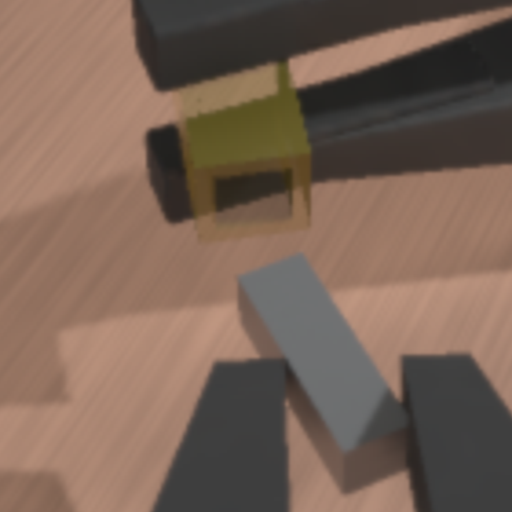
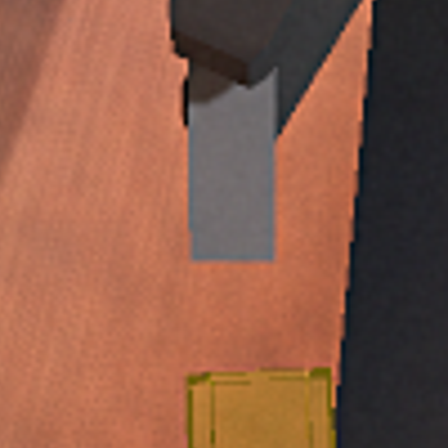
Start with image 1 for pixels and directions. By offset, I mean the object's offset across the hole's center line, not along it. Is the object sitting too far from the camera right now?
Yes
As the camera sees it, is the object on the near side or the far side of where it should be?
the far side
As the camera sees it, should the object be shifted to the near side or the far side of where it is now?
the near side
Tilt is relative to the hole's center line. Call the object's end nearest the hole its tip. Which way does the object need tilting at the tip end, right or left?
Right
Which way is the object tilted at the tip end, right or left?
Left
